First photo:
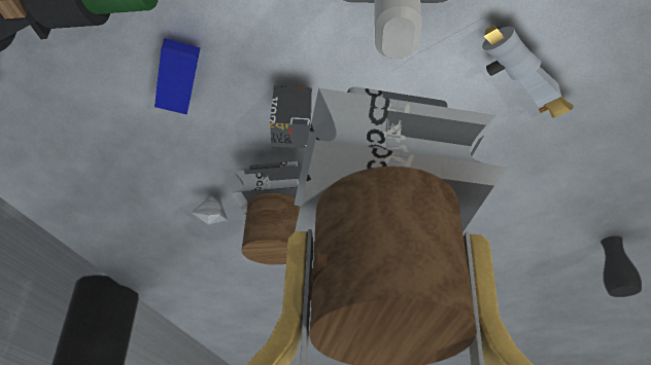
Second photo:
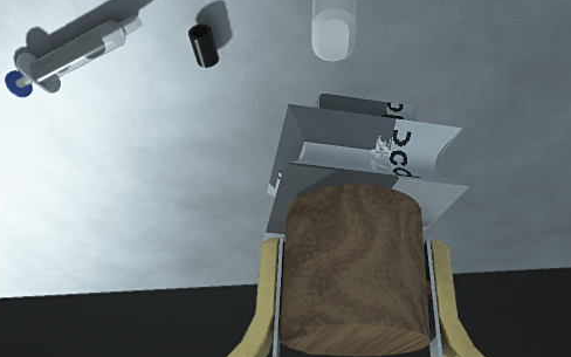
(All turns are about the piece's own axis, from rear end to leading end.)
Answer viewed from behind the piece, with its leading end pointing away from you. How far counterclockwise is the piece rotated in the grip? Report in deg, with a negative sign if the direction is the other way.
-11

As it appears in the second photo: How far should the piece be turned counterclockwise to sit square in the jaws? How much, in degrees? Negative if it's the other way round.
+11

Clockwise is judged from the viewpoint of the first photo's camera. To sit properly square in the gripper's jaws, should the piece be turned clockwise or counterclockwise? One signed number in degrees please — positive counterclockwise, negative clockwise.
+11
